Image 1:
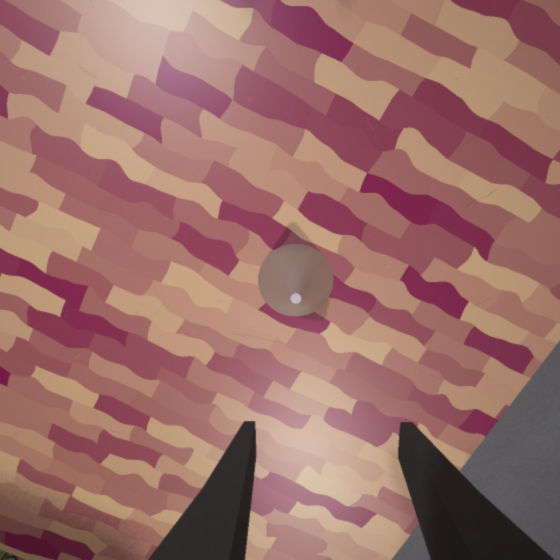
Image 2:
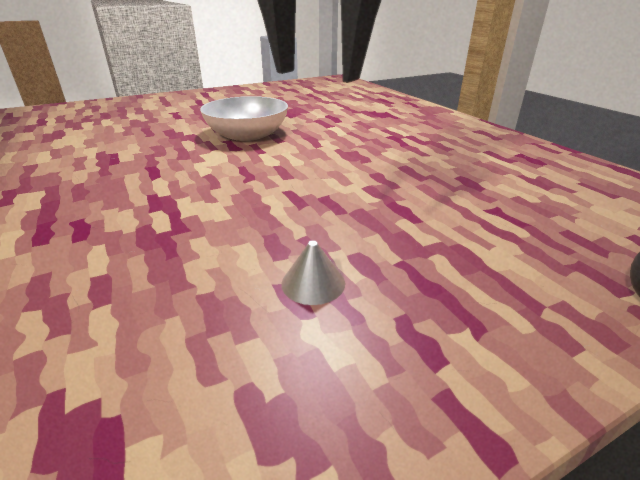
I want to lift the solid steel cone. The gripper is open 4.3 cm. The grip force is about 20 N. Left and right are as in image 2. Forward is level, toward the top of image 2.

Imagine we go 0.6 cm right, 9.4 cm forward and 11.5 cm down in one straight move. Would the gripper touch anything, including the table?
No.
